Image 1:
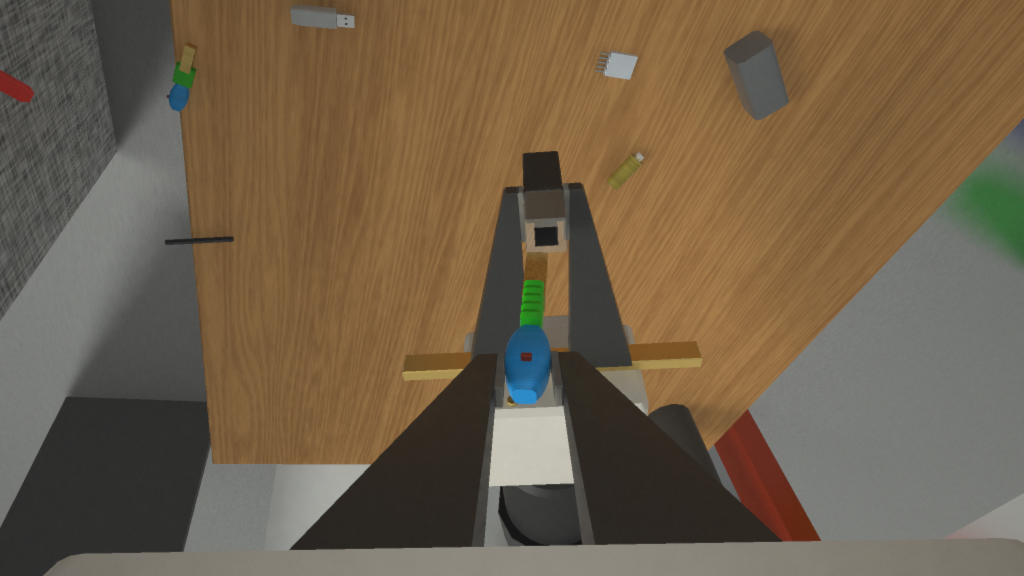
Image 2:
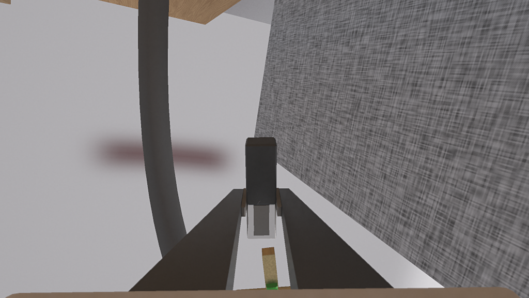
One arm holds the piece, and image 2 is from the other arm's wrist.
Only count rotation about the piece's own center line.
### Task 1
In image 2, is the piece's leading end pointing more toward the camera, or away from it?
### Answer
Toward
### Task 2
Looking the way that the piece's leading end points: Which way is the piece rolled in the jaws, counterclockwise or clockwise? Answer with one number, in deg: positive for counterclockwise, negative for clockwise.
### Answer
0
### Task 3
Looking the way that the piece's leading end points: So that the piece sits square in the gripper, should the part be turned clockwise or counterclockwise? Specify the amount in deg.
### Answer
0°
